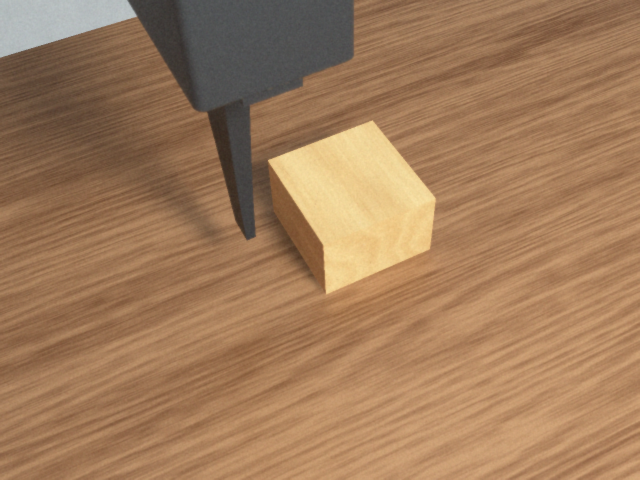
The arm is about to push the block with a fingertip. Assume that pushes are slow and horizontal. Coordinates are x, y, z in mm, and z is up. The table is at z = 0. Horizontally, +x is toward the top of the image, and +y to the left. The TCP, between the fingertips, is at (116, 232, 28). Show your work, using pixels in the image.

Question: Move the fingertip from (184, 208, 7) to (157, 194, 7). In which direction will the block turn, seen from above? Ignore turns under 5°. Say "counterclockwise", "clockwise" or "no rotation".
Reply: Center of mass: (349, 205)
Path: (306, 151) to (333, 190)
Looking along the push, its line passes 2 mm left of the center of mass.
That leaves almost no lever to turn it.
Answer: no rotation
